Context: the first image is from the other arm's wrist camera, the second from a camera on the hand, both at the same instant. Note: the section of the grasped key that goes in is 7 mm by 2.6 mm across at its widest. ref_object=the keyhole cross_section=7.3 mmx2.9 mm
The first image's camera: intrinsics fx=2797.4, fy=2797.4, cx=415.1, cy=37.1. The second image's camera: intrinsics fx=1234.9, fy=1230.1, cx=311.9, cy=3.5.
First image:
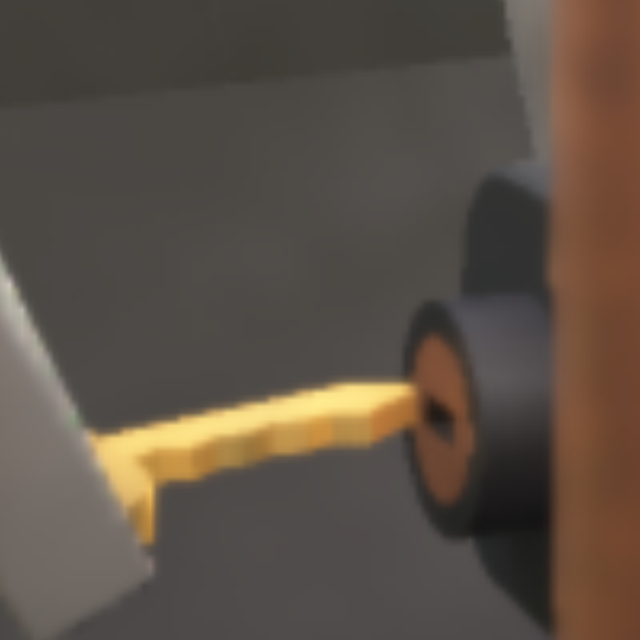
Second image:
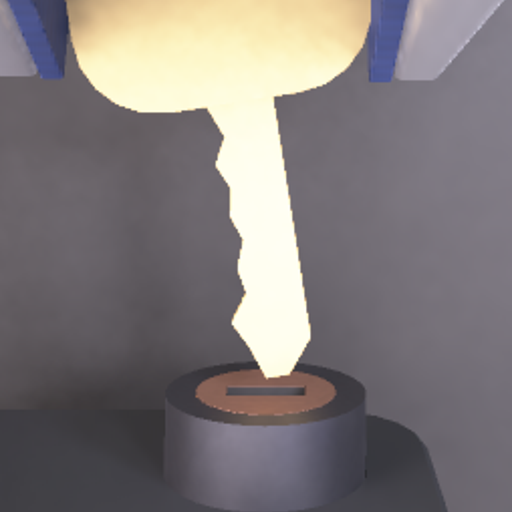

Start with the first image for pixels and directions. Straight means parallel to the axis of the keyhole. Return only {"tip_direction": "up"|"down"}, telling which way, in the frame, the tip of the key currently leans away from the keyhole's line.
{"tip_direction": "up"}
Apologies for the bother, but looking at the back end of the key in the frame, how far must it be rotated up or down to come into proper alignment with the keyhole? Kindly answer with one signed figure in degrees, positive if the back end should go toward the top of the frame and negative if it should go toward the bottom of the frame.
+7°
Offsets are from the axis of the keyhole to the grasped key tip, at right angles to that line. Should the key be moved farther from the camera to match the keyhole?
No
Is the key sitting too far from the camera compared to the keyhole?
Yes
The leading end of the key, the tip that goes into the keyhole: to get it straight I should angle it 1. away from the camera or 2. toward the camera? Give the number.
2
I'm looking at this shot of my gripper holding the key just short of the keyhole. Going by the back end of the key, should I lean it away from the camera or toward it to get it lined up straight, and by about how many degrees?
Away from the camera, 8°
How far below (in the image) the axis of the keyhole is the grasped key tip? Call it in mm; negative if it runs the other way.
-1.5
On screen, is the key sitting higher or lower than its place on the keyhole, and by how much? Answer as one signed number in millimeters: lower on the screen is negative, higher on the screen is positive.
+1.5 mm
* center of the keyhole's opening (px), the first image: (440, 419)
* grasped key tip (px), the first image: (410, 402)
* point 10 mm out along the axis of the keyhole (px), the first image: (317, 431)
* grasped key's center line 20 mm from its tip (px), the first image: (176, 454)
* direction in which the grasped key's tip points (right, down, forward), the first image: [0.87, -0.13, 0.47]
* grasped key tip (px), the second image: (277, 372)
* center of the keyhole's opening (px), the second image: (265, 391)
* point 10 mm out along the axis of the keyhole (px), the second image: (267, 283)
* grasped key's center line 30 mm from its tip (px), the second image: (227, 51)
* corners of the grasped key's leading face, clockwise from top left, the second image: (266, 371), (289, 367), (289, 374), (266, 378)
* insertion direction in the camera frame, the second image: [-0.01, 1.00, 0.01]
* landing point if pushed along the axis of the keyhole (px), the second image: (277, 395)
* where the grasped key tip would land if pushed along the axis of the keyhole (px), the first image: (435, 400)
